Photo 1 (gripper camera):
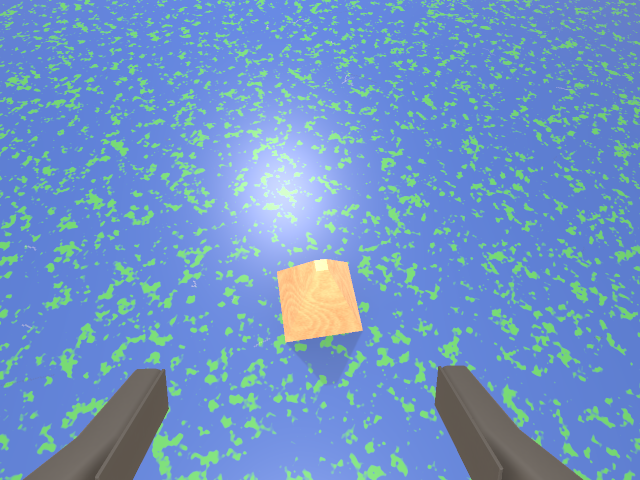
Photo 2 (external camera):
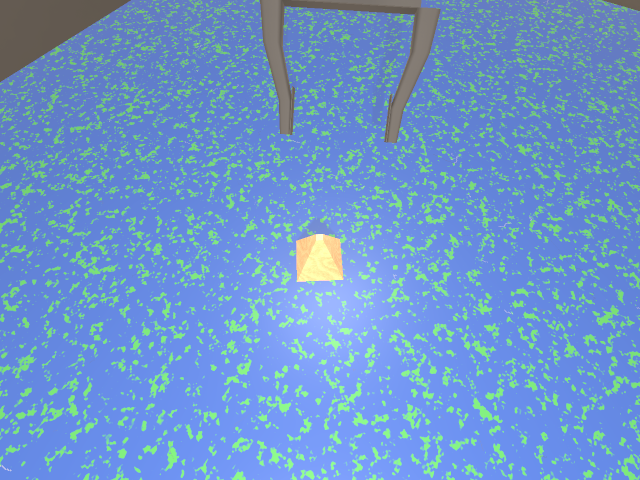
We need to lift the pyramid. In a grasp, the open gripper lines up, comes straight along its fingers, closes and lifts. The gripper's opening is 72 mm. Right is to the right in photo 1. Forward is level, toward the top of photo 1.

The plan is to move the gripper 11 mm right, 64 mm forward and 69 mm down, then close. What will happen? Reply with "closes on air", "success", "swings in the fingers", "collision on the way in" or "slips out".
success

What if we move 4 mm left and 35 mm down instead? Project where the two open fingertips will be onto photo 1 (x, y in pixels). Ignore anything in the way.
[184, 408] and [394, 405]

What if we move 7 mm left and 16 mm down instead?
[158, 399] and [396, 395]

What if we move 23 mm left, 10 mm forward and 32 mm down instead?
[133, 376] and [341, 374]

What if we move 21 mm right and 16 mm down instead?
[254, 400] and [490, 397]

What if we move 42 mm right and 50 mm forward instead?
[325, 232] and [536, 232]

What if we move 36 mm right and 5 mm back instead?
[301, 411] and [571, 407]
